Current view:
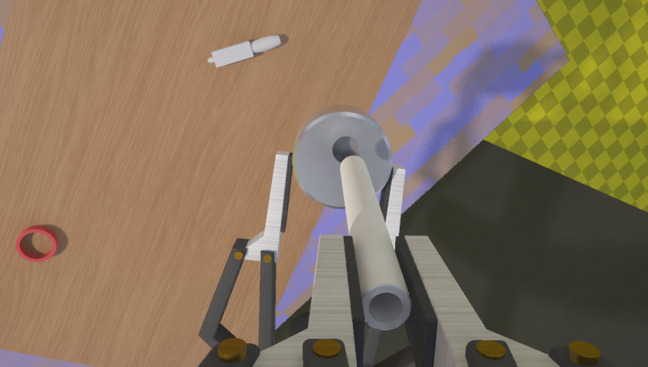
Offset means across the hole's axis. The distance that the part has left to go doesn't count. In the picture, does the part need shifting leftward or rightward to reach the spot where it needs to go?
It needs shifting leftward.

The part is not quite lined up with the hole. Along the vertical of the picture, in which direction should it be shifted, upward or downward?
Upward

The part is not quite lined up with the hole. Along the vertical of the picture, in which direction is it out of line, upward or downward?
Downward
